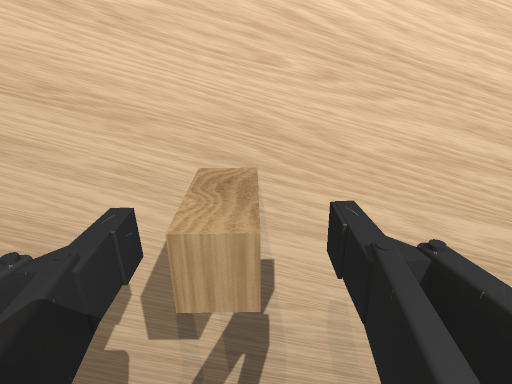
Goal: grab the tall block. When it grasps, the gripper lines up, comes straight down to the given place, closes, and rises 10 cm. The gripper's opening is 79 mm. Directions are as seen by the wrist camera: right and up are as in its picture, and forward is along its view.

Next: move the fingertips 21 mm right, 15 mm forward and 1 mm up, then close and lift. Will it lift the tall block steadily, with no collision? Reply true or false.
false

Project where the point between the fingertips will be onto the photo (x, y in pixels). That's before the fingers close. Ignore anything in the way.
(281, 223)

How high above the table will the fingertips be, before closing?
40 mm

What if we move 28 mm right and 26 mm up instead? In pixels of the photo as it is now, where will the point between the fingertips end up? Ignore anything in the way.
(300, 166)

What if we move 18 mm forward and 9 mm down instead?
(236, 243)

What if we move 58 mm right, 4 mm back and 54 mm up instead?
(375, 98)

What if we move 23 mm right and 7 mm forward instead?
(287, 227)

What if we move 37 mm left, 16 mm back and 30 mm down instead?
(128, 318)

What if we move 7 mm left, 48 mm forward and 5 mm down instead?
(226, 229)

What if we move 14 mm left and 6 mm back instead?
(196, 231)

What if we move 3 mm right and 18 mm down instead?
(240, 273)
